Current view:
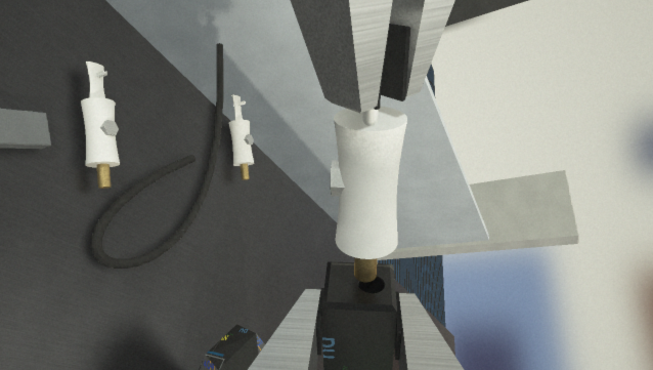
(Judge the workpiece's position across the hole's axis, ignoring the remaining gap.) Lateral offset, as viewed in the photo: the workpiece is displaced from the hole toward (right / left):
Left
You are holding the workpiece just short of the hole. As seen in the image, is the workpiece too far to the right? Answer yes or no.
No
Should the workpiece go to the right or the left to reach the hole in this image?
The right
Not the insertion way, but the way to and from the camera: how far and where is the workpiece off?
1.8 mm too far from the camera
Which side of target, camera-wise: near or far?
Far.
